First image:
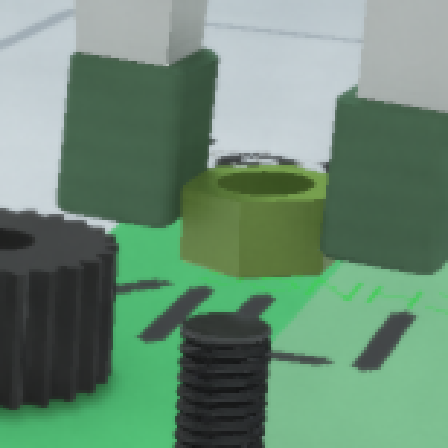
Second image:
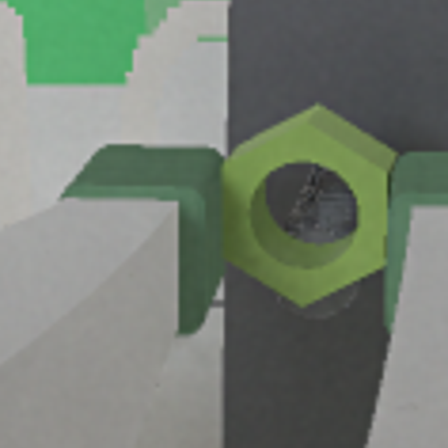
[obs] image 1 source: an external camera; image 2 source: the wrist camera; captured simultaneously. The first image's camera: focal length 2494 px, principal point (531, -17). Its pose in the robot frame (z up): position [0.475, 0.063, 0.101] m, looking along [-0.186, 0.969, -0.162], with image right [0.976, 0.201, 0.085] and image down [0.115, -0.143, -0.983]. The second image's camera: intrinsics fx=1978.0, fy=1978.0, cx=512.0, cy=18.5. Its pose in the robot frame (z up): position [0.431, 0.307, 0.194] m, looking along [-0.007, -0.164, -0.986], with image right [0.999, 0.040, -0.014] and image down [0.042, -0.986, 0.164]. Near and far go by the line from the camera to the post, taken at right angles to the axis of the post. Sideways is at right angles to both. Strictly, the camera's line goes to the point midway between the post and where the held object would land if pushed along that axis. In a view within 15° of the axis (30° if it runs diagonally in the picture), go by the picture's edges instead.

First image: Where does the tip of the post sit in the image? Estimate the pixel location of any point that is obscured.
(226, 325)
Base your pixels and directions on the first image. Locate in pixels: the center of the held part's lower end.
(264, 257)
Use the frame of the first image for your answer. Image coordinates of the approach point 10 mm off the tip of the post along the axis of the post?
(234, 211)
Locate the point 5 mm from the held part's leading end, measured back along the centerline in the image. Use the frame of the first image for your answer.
(265, 202)
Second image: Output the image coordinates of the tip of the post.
(314, 274)
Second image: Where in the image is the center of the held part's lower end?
(317, 192)
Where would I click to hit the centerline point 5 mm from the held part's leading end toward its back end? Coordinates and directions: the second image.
(307, 209)
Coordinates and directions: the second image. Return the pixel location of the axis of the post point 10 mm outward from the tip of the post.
(300, 311)
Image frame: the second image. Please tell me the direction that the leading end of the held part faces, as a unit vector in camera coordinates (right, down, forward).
[0.05, -0.17, 0.98]
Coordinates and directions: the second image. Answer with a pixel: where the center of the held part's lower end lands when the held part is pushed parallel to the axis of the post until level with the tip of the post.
(322, 180)
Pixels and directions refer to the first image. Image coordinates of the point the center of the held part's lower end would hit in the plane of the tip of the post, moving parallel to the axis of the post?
(261, 300)
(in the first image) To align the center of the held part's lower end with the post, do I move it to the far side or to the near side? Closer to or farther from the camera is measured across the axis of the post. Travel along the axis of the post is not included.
Near side
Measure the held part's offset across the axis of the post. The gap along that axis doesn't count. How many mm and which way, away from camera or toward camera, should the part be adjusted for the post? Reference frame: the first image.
7.5 mm toward the camera.
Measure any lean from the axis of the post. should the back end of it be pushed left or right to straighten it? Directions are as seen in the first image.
right
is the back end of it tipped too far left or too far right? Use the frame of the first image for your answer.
left
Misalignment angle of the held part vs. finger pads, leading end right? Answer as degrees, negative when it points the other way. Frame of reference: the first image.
4
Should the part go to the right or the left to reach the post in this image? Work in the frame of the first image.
The left
